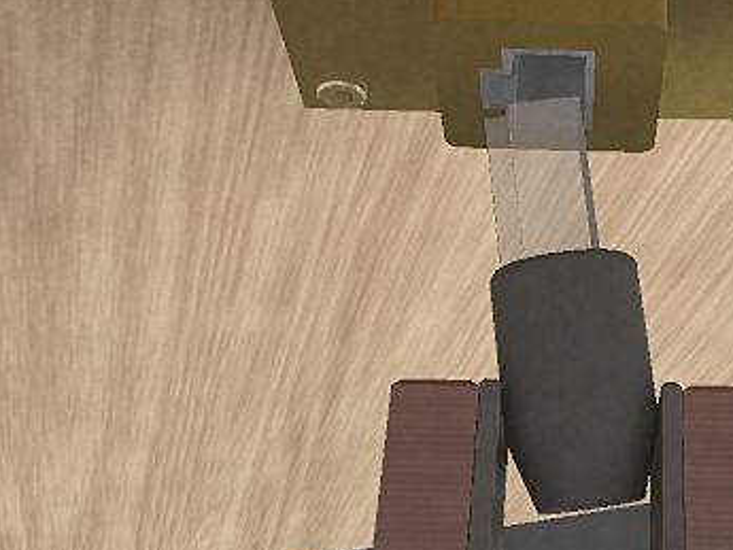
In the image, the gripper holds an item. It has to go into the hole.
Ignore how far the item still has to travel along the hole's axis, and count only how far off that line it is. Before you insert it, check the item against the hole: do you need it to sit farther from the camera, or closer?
Closer

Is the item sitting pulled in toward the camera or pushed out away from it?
Pushed out away from the camera, 1.5 mm.

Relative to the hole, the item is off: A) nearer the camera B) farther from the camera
B

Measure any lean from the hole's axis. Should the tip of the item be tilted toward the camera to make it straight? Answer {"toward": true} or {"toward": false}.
{"toward": false}

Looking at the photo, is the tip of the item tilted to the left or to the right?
To the left.

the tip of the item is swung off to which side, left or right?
left
